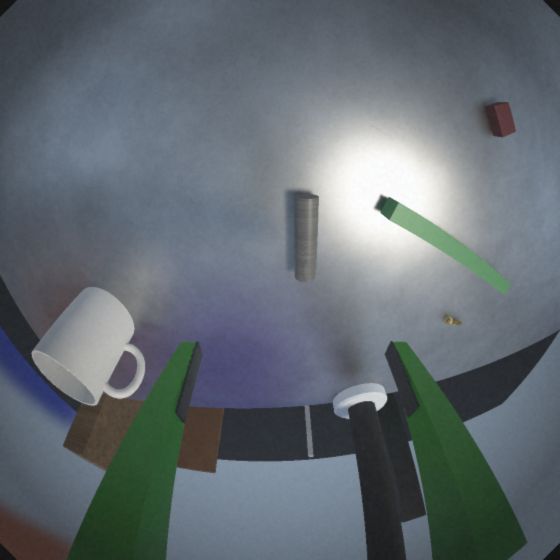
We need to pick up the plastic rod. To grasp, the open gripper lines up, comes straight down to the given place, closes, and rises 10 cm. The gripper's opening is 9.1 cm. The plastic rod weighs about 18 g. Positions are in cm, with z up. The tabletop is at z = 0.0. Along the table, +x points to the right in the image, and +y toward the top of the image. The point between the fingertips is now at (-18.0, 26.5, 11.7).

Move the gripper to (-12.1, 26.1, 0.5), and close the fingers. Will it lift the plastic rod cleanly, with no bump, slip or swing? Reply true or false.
false
